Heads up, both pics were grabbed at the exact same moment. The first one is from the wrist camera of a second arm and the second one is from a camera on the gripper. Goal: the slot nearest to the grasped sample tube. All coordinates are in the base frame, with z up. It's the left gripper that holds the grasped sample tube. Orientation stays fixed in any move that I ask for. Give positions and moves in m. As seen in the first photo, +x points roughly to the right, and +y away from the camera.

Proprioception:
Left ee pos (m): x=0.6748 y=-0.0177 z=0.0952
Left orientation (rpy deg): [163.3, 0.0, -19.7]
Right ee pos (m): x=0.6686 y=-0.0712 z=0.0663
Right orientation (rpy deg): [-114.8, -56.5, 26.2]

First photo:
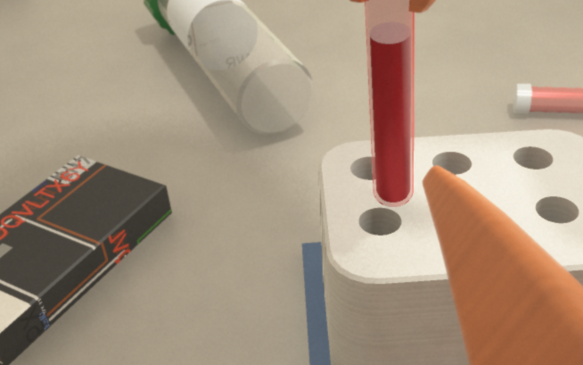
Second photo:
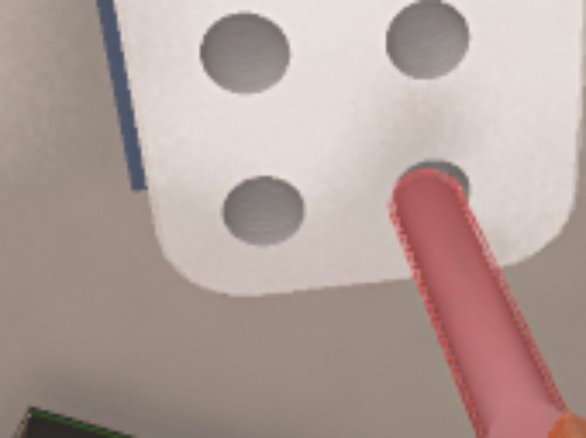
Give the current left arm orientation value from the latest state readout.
[163.3, 0.0, -19.7]

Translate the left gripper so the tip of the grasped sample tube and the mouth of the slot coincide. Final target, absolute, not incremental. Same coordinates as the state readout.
x=0.6720 y=-0.0201 z=0.0894
